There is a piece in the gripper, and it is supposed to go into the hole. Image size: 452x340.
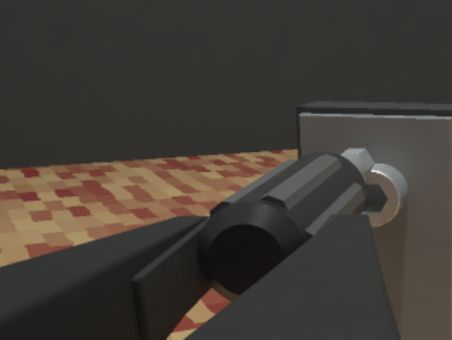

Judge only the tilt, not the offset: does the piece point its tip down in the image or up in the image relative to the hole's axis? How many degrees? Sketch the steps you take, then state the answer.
Tip at (358, 162)
50 mm back along its center line: (306, 208)
If it were straight, that would be at (297, 200)
The difference has a component of 8.4 px down in the image
At about 4.76 px/mm, that's 8.4 / 4.76 = 1.8 mm
Its tail end leans asin(1.8 / 50) = 2° that way, so its tip points up in the image
Final answer: up, 2 degrees
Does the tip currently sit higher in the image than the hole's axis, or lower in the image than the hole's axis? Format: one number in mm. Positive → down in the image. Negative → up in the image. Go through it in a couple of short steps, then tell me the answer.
Tip at (358, 162), hole at (370, 198)
Gap along the axis ≈ 11.3 mm
Pushed straight in, it lands at (368, 156)
Its miss has a component of 42.5 px up in the image
Scale that way ≈ 3.56 px/mm
Offset = 42.5 / 3.56 = 11.9 mm
Final answer: -11.9
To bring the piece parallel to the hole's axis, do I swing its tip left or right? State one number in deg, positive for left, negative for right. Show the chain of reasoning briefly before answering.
Tip at (358, 162)
50 mm back along its center line: (306, 208)
If it were straight, that would be at (297, 200)
The difference has a component of 8.2 px right
At about 4.85 px/mm, that's 8.2 / 4.85 = 1.7 mm
Its tail end leans asin(1.7 / 50) = 2° that way, so its tip points left
Final answer: -2
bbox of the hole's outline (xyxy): [354, 184, 386, 213]
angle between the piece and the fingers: 3 degrees
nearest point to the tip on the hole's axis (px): (360, 207)
